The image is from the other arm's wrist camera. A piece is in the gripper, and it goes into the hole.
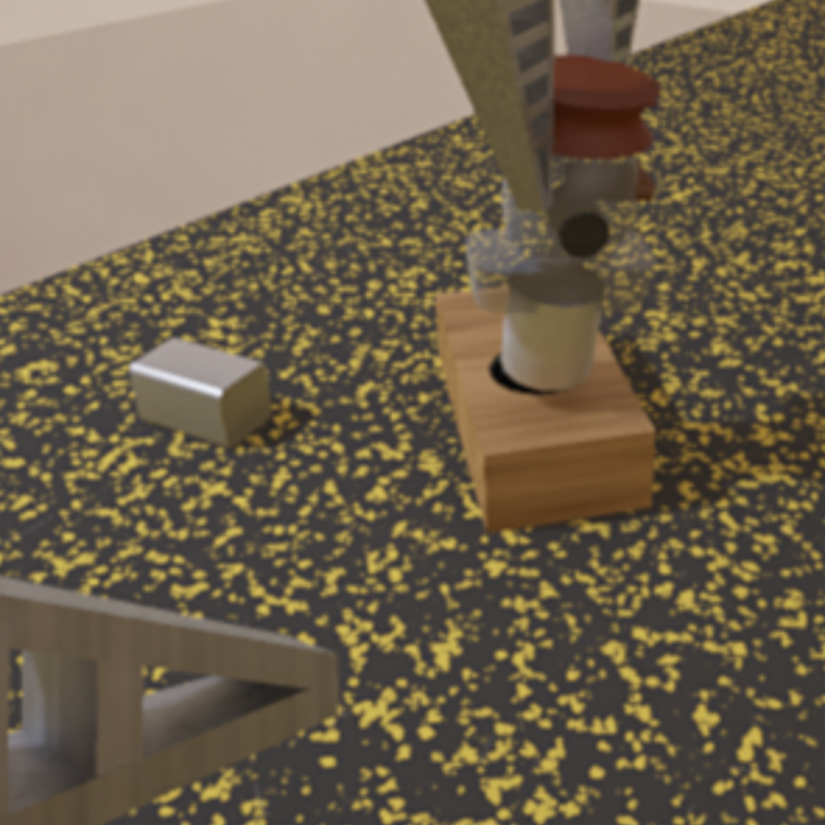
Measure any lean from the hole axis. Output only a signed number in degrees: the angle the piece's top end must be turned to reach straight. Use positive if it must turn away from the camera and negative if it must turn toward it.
3
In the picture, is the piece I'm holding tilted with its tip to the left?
Yes
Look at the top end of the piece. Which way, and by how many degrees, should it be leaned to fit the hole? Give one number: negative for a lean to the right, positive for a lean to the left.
+7°
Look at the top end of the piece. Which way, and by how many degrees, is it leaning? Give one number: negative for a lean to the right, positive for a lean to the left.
-7°
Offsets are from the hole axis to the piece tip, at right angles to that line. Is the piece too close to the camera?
Yes.
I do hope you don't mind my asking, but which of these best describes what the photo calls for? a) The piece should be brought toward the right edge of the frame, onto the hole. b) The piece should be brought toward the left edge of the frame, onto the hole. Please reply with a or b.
b
